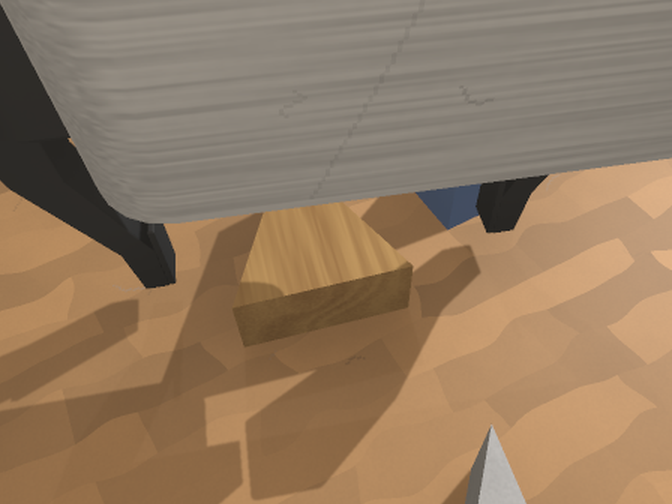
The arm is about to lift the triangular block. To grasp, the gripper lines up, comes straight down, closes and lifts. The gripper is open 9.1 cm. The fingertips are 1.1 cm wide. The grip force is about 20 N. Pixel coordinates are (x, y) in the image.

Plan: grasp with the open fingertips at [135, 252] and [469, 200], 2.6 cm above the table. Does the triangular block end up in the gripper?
No.
